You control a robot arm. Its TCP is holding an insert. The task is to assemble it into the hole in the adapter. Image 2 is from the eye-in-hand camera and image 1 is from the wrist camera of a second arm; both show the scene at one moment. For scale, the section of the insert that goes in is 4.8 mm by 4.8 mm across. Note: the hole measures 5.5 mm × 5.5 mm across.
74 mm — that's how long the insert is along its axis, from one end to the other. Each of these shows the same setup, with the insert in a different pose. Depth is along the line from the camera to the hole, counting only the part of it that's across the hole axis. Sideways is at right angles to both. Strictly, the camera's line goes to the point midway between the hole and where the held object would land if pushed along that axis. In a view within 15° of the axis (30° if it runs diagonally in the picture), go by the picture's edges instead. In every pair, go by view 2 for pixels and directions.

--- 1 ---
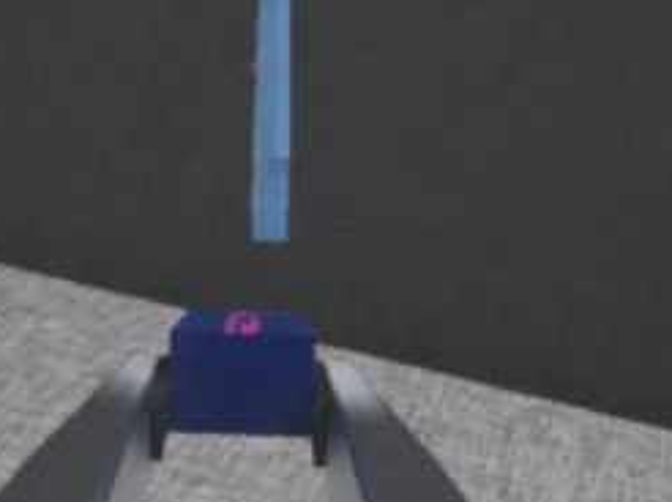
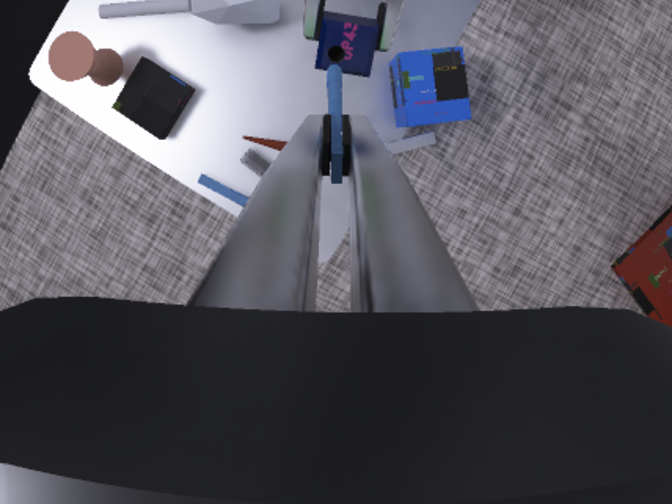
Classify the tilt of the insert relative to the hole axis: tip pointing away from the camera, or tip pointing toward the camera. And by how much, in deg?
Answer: Away, 1°

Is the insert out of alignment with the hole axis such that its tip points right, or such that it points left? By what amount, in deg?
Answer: Left, 1°

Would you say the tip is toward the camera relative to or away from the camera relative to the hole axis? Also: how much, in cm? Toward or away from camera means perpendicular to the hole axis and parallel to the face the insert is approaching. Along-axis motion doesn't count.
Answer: Away, 0.30 cm

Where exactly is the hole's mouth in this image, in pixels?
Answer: (336, 54)

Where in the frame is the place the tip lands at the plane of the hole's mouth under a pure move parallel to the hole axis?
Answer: (334, 62)

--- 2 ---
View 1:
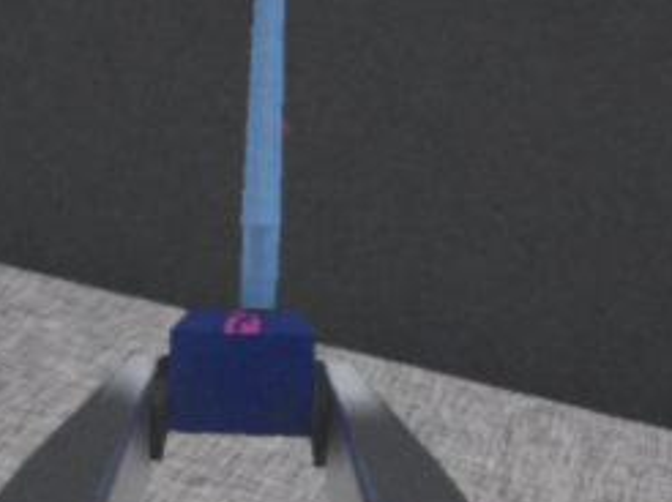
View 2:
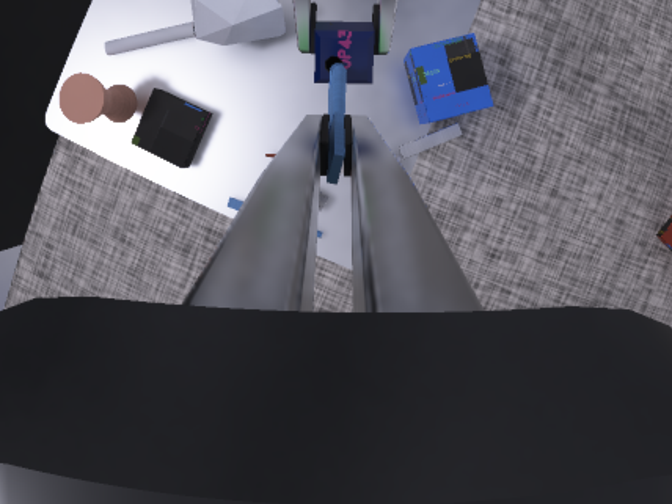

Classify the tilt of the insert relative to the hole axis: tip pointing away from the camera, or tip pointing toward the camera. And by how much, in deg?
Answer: 0°

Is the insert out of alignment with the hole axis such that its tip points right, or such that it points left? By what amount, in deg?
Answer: 0°

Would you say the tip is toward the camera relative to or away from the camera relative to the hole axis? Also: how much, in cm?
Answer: Away, 0.15 cm

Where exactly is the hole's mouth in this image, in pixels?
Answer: (334, 64)

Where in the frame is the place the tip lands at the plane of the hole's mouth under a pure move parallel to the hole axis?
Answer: (337, 69)

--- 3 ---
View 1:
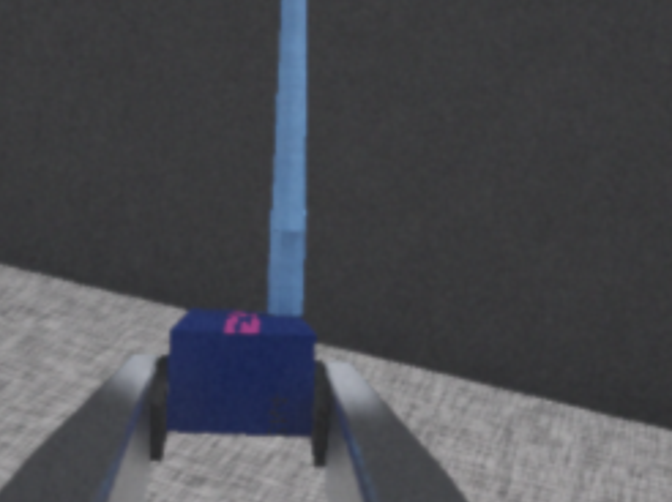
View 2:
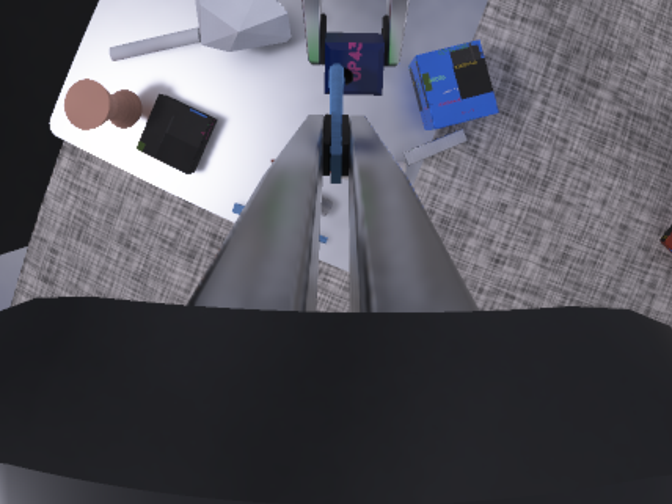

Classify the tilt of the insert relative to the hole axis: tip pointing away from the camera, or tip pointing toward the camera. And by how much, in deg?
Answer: 0°

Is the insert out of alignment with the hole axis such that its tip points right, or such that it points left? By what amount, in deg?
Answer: 0°

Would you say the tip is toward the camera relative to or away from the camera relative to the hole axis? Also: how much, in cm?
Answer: Toward, 0.22 cm

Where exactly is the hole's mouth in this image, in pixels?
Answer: (344, 76)

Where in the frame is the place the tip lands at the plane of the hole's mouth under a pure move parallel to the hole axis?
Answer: (336, 70)

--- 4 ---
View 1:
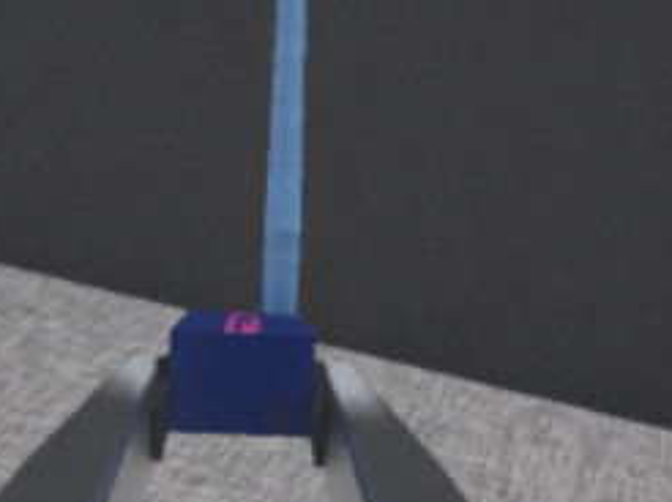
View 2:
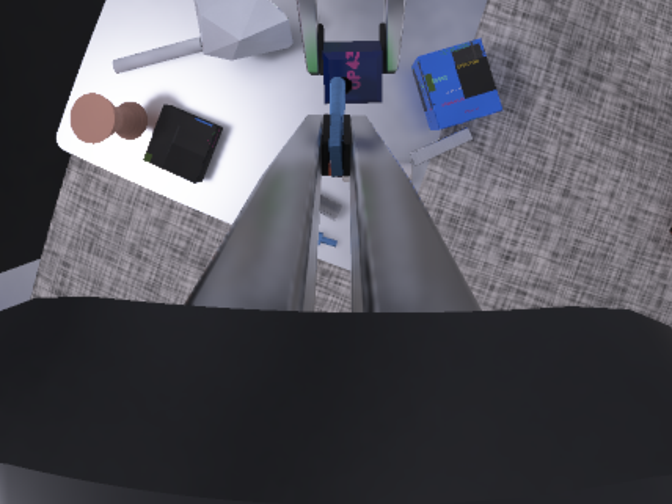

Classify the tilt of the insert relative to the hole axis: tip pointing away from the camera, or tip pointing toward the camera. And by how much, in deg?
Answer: Away, 5°

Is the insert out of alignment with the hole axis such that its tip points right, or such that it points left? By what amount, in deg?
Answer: 0°

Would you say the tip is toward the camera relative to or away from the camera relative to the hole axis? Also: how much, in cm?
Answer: Toward, 0.07 cm

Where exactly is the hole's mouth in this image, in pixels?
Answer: (343, 85)

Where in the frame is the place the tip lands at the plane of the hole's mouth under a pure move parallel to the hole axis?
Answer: (338, 83)

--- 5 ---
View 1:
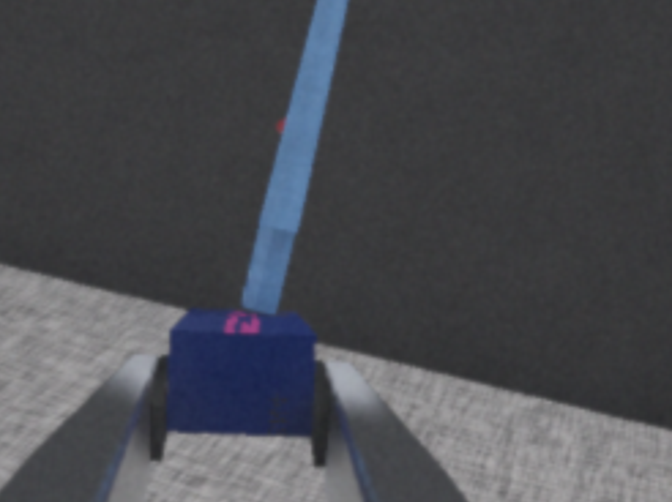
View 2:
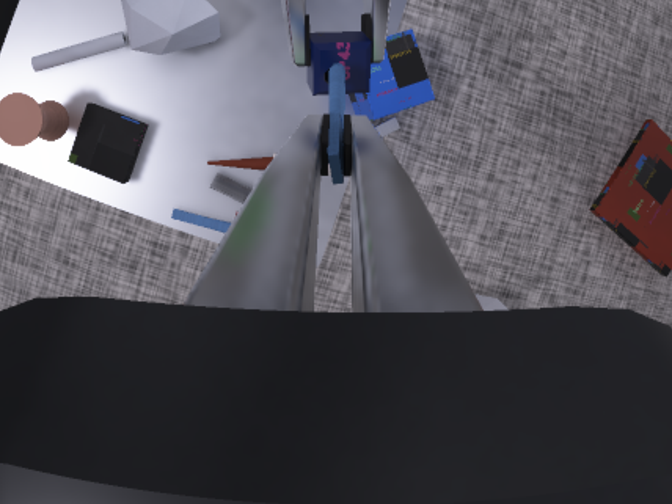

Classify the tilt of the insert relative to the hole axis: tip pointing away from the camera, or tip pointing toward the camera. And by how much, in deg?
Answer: Away, 6°

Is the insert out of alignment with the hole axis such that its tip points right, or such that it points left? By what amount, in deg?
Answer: Right, 9°

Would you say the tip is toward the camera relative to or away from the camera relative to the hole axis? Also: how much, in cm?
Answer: Toward, 0.15 cm

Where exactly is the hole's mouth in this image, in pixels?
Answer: (333, 76)

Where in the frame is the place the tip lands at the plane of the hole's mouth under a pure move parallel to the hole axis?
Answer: (337, 69)
